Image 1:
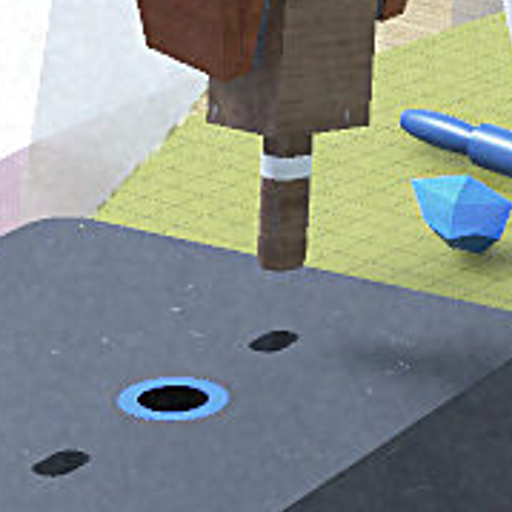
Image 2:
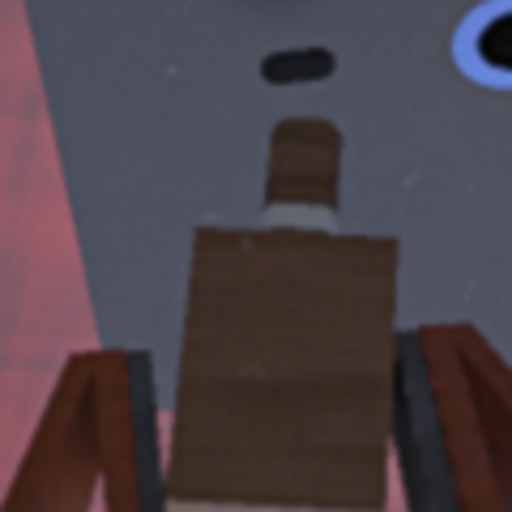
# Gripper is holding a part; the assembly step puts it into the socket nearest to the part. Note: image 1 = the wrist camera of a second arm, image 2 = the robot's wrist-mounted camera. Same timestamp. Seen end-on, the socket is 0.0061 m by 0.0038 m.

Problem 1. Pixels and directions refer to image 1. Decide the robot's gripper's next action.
Swing the part's back end 5 degrees left and 7 degrees to the near side, pivoting on its tip. Twist it 5 degrees counterclockwise, as seen from its back end. Move the part 1.0 mm left and 0.7 mm to the far side. Then slide it straight in.
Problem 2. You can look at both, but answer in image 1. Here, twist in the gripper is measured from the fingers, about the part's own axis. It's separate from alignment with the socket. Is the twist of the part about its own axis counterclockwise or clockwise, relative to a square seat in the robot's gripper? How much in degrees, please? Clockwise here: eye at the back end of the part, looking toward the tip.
0 degrees
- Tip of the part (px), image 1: [281, 267]
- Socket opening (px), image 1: [274, 341]
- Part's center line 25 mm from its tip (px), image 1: [295, 14]
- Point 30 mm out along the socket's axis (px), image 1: [263, 51]
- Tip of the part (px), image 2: [307, 129]
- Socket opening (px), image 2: [297, 66]
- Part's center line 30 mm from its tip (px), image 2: [282, 443]
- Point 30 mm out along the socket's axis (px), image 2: [336, 359]
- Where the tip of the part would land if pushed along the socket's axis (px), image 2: [297, 55]
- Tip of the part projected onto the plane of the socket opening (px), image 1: [284, 343]
